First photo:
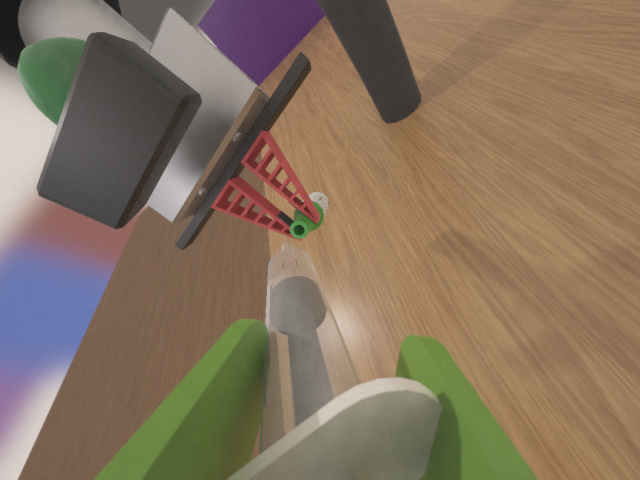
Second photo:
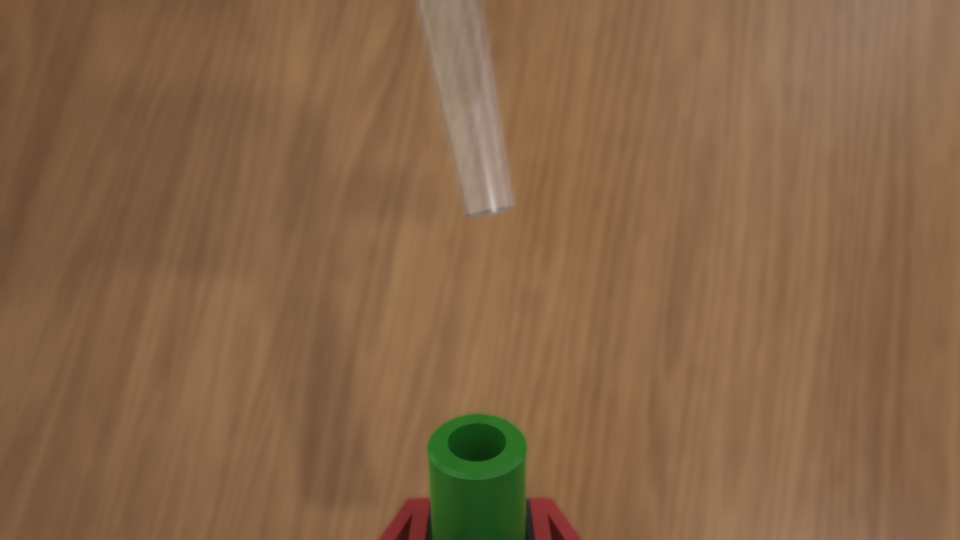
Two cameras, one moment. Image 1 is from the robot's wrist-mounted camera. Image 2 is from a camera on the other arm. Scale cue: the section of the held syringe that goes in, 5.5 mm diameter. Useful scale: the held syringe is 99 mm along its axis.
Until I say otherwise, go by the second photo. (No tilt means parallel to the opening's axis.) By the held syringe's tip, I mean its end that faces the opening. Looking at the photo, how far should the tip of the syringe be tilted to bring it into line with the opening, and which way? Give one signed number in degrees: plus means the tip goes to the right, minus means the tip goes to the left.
-10.3°

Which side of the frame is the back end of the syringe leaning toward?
Left

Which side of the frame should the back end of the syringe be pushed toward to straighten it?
Right

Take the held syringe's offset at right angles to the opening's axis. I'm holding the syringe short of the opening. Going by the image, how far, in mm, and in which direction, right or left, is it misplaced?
1.5 mm, right

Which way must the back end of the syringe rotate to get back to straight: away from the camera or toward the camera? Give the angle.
Toward the camera, 12.5°

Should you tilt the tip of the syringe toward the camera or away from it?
away
